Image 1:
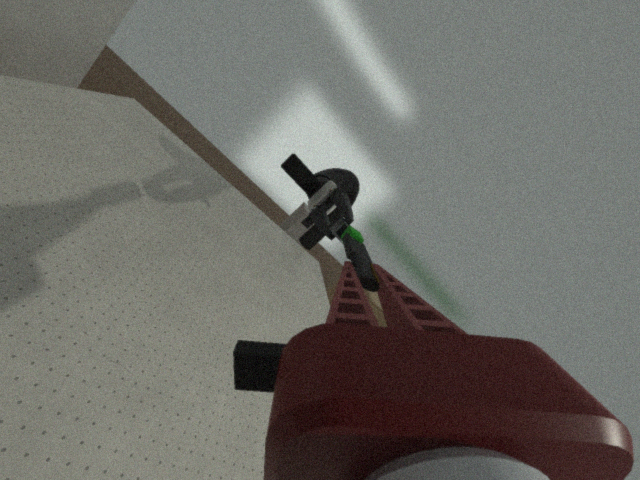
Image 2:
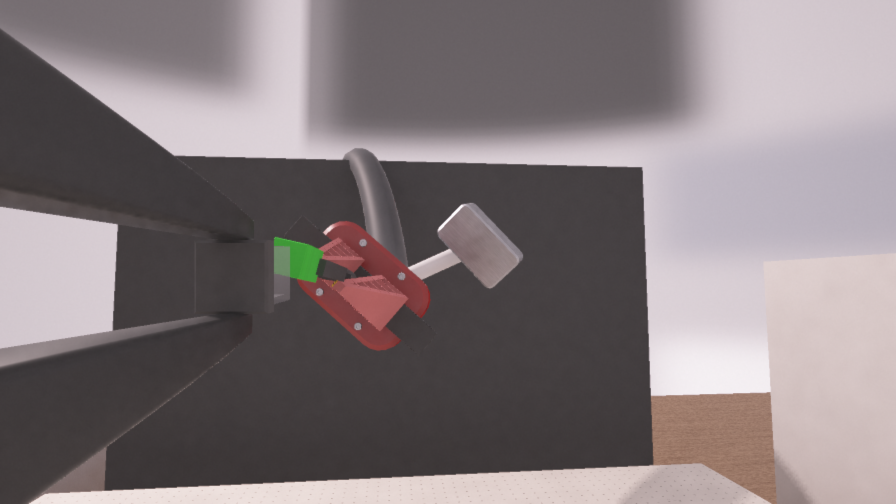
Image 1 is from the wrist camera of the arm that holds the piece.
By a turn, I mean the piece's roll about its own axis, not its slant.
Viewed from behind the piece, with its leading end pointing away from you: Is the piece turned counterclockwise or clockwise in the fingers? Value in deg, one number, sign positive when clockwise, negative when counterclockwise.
28

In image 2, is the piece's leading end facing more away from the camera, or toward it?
Toward

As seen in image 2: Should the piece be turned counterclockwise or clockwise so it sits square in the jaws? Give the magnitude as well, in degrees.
Clockwise, 28 degrees

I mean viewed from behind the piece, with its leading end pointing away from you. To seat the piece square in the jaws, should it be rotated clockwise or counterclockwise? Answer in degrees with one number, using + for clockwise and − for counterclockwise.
-28
